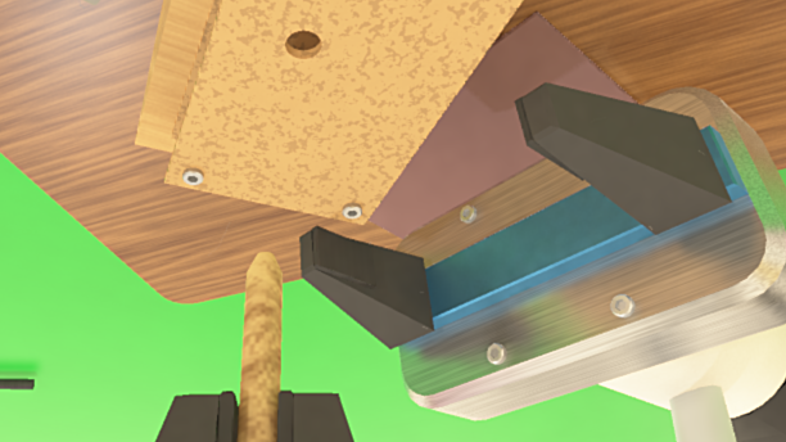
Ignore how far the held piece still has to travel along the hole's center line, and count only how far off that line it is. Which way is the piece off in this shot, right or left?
It's off to the left.

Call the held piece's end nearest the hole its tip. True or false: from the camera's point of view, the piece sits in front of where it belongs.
True

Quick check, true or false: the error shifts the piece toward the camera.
True

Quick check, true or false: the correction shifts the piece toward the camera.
False
